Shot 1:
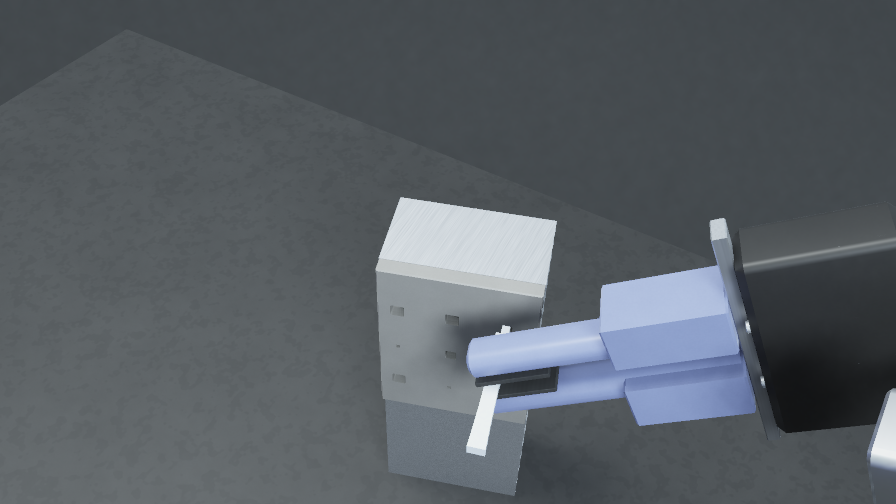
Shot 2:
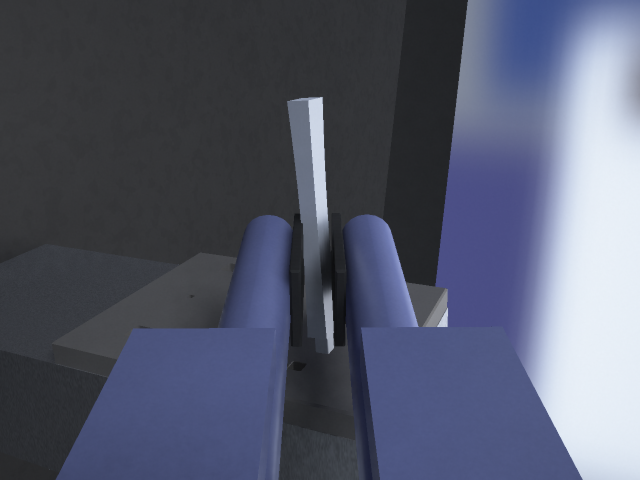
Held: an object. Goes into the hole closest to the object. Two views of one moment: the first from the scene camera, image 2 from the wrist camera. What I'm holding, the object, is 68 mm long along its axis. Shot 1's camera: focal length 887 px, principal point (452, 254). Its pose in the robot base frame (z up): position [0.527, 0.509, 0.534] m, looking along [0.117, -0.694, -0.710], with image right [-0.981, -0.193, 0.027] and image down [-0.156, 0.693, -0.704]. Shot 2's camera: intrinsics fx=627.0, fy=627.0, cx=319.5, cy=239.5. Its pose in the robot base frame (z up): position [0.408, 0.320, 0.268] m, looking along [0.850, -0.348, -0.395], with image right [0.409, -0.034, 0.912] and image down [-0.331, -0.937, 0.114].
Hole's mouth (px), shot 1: (507, 329)
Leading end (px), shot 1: (506, 328)
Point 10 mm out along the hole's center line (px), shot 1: (504, 344)
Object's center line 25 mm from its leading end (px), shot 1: (495, 370)
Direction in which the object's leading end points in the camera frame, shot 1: [0.23, -0.73, 0.64]
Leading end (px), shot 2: (324, 350)
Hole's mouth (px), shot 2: (296, 365)
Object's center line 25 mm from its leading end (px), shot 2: (318, 265)
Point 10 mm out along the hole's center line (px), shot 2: (295, 335)
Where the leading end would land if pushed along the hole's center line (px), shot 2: (325, 371)
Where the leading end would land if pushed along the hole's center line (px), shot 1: (508, 317)
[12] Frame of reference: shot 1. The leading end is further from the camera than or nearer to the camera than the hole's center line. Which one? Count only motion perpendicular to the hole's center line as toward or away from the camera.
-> Nearer
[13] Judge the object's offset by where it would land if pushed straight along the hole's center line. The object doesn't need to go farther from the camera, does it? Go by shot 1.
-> Yes, it does.
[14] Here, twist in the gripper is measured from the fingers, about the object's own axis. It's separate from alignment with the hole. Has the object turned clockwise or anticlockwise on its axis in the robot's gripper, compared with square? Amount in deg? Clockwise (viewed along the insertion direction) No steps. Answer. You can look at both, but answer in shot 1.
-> 24.7° clockwise
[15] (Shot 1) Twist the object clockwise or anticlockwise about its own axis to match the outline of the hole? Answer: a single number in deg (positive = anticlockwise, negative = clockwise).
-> 0.0
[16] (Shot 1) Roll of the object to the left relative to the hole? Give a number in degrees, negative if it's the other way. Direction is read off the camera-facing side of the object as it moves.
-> 0.0
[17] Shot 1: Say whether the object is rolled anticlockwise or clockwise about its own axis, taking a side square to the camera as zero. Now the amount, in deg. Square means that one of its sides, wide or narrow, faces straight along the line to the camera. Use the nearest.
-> Hard to tell from this view: somewhere between 31.0° clockwise and 14.0° anticlockwise. A closer look or another angle would help.
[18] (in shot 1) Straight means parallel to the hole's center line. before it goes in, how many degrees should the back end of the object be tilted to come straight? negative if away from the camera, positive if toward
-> +3.7°
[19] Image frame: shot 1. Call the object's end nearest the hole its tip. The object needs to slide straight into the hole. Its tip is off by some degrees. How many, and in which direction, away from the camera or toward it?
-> 3.7 degrees, toward the camera.
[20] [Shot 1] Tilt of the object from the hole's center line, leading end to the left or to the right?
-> Right
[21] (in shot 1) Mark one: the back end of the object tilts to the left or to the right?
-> left
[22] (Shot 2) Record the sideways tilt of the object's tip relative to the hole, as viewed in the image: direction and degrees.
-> Right, 2.2°
